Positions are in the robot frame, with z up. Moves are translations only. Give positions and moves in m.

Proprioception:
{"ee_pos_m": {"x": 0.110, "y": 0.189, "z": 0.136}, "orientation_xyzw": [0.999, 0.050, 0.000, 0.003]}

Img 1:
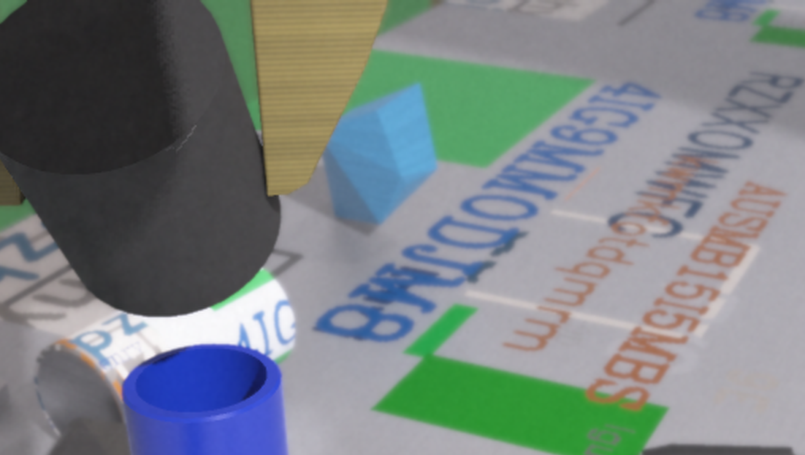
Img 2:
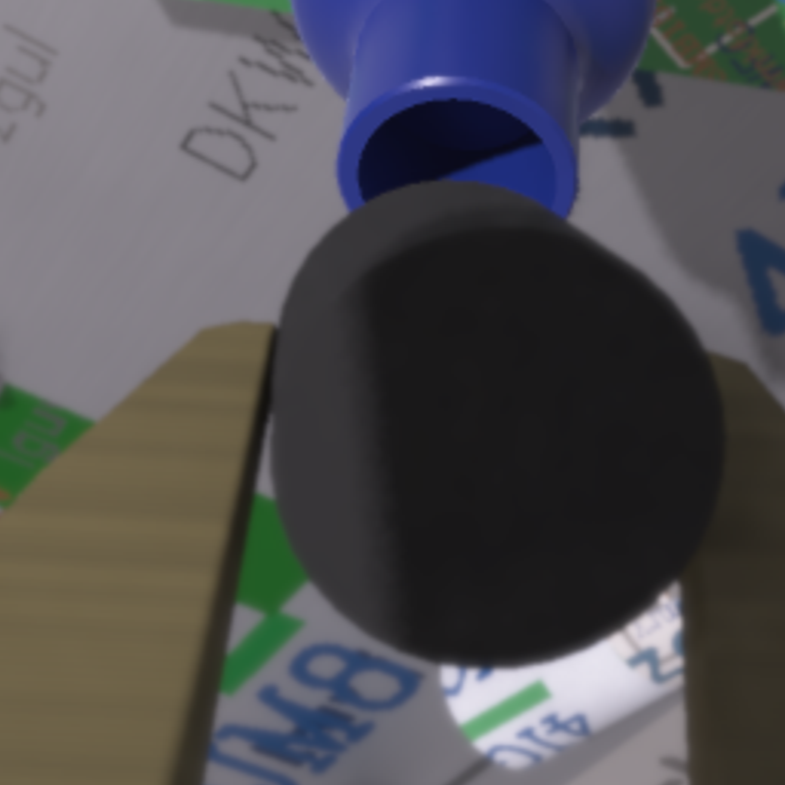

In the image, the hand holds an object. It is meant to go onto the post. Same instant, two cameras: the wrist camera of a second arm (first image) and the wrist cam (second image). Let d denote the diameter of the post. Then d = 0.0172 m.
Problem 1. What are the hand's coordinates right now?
{"x": 0.110, "y": 0.189, "z": 0.136}
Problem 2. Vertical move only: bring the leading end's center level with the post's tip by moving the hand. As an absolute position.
{"x": 0.110, "y": 0.189, "z": 0.118}
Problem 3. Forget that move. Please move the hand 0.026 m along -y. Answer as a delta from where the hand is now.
{"x": 0.000, "y": -0.026, "z": 0.000}
